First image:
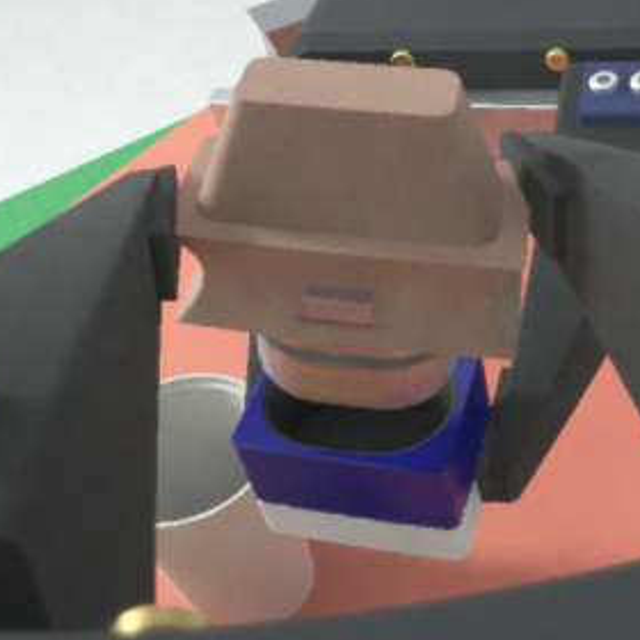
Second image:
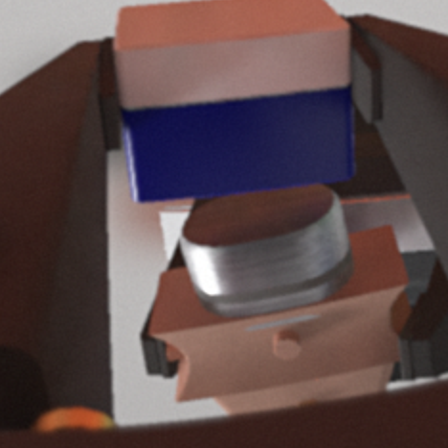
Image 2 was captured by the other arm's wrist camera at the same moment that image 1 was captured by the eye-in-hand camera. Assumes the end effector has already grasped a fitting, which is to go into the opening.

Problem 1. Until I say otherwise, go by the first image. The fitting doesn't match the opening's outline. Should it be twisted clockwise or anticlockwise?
clockwise
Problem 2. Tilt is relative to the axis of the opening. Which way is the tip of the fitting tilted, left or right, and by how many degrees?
Left, 9 degrees
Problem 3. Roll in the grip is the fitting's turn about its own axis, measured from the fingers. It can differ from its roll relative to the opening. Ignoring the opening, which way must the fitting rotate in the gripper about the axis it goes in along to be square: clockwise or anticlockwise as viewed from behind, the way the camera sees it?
anticlockwise
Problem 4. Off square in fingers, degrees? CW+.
+18°
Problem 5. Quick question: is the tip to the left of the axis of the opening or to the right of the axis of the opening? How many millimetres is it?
right, 1.7 mm
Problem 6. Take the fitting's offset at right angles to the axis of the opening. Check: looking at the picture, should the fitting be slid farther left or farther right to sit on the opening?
Farther left
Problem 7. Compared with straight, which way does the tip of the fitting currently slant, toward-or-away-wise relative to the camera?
Away from the camera
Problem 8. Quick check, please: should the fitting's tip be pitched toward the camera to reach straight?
Yes
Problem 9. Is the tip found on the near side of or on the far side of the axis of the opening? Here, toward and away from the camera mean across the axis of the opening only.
near side
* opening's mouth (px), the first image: [357, 396]
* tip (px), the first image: [357, 357]
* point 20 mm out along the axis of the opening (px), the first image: [329, 301]
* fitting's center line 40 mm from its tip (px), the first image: [348, 127]
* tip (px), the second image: [257, 213]
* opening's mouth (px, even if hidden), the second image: [236, 160]
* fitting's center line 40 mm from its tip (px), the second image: [307, 389]
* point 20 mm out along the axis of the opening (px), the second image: [245, 266]
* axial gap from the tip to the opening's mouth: 11.0 mm
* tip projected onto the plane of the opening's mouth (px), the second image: [252, 153]
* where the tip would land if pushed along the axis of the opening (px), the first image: [372, 407]
